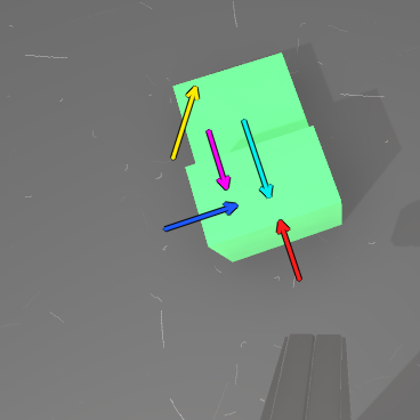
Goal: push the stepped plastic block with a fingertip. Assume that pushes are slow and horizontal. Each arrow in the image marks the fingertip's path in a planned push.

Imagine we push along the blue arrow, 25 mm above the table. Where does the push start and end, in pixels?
From (165, 229) to (235, 205)

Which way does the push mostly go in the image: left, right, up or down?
right

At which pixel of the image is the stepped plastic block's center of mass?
(260, 166)

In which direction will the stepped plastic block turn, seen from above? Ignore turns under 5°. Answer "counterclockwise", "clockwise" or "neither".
counterclockwise
